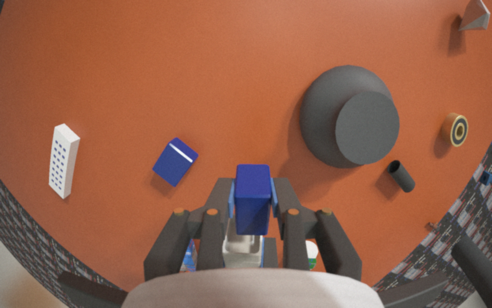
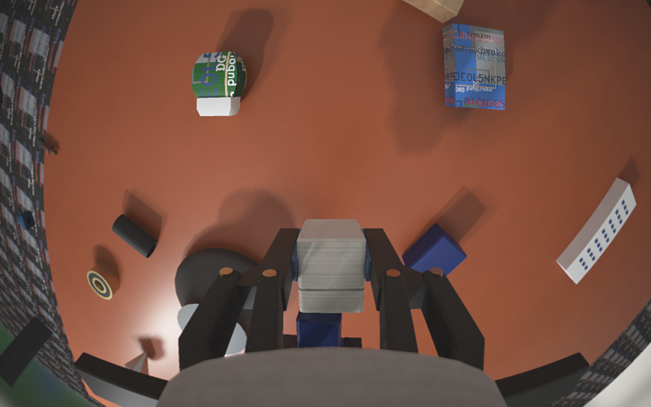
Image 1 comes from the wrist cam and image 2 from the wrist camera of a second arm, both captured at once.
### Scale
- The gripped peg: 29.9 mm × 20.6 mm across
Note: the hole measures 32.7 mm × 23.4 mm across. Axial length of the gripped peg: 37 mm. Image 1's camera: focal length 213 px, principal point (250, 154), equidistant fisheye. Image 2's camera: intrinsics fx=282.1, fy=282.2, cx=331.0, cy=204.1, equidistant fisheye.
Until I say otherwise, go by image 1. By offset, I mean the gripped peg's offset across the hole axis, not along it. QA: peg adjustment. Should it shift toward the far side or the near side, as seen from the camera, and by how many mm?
Near side, 5 mm
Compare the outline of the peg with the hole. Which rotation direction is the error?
Counterclockwise
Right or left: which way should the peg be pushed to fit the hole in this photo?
It should be pushed to the left.
